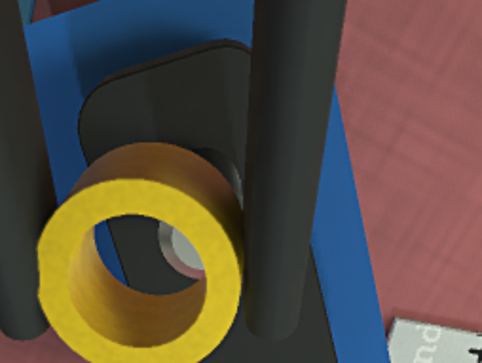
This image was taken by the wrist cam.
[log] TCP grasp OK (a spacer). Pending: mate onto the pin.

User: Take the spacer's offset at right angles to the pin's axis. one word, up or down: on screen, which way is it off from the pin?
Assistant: up
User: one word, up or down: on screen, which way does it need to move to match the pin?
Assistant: down
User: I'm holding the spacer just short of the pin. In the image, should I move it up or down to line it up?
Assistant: down
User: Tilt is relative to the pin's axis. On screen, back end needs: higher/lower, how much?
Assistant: Higher, 5°
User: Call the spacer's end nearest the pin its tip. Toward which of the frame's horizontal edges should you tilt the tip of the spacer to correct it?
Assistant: Toward the bottom edge
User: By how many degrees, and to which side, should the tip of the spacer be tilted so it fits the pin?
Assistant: 5° to the left
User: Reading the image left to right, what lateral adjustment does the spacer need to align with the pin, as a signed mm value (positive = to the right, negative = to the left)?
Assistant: +5.1 mm
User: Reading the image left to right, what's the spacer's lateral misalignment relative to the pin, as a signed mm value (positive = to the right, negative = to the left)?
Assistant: -5.1 mm
